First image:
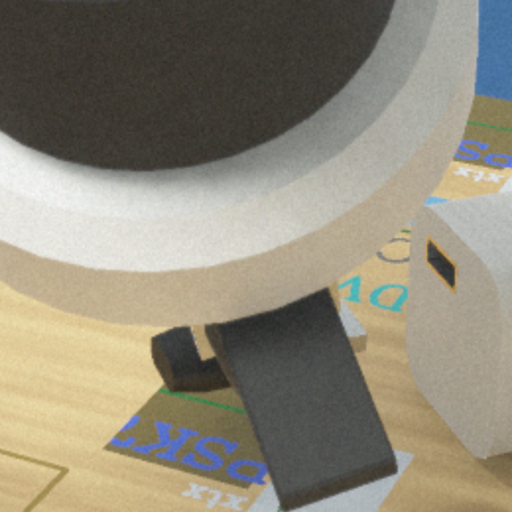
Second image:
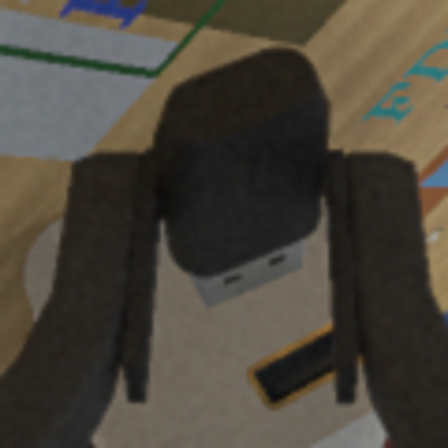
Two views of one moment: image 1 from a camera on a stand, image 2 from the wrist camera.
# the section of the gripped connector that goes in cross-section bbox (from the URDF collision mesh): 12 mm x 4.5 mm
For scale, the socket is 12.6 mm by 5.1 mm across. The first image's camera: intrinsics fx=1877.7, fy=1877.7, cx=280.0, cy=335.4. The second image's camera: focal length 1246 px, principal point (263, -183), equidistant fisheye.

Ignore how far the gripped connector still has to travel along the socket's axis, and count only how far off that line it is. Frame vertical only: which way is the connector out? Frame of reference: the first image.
Toward the bottom
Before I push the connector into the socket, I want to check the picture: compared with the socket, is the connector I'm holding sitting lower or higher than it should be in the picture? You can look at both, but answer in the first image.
lower
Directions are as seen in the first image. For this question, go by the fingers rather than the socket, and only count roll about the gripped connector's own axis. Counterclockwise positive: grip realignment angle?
-25°
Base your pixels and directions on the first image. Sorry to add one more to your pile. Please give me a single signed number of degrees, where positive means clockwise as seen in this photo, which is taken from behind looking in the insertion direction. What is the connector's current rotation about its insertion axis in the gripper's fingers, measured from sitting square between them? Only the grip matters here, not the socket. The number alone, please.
-25
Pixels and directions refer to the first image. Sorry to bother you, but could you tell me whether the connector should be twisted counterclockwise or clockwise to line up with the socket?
Counterclockwise
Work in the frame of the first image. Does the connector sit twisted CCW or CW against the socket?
It sits twisted 5° CW.
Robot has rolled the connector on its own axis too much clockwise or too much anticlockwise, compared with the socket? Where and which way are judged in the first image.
clockwise
